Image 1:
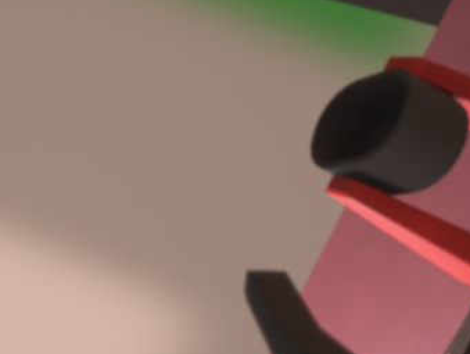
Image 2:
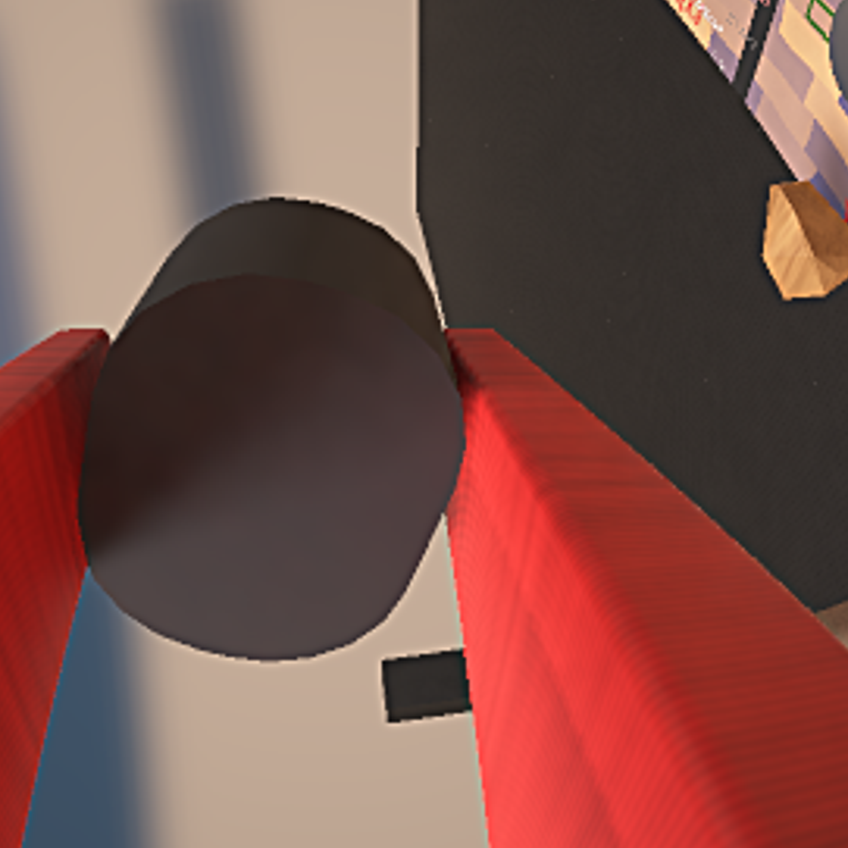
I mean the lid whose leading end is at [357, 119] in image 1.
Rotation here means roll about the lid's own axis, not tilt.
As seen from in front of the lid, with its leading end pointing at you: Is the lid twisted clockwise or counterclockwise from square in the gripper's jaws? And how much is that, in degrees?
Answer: Counterclockwise, 16 deg
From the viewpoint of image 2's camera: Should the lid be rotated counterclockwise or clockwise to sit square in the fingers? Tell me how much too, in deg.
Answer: Counterclockwise, 16 deg
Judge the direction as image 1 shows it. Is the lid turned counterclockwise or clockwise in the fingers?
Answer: Counterclockwise
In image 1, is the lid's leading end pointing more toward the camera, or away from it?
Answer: Toward
